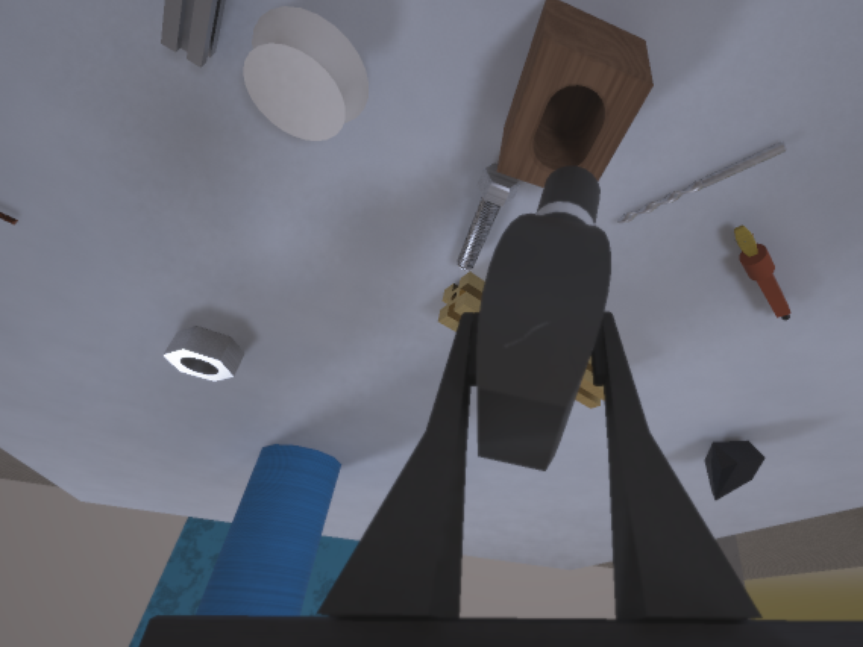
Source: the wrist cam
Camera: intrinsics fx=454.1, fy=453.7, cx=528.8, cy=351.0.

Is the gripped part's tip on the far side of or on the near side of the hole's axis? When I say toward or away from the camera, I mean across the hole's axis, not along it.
Far side

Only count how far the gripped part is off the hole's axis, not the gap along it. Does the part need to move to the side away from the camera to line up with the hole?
No

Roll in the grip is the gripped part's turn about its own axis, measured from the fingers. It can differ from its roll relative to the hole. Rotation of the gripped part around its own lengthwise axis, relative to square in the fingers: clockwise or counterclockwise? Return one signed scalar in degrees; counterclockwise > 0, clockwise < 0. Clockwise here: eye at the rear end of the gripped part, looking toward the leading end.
-6.0

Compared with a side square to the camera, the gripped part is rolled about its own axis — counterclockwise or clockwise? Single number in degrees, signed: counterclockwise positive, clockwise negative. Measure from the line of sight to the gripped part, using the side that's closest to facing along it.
+1.9

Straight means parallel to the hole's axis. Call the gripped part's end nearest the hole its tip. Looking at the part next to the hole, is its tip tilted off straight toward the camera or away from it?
Its tip is tilted off away from the camera.

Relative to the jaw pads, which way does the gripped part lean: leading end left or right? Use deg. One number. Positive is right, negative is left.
+10.6

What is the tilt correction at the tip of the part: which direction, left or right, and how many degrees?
Left, 7.5°

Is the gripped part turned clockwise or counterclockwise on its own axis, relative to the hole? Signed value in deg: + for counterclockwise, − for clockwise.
+15.0

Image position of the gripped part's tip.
[569, 205]

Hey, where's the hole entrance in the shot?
[567, 133]

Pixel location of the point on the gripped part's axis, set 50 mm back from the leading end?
[530, 372]

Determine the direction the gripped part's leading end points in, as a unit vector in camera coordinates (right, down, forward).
[0.19, -0.79, 0.58]

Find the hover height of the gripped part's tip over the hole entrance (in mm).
30 mm

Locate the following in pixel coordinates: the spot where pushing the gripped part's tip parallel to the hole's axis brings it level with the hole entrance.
[570, 136]

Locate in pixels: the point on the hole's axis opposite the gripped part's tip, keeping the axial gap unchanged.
[566, 202]
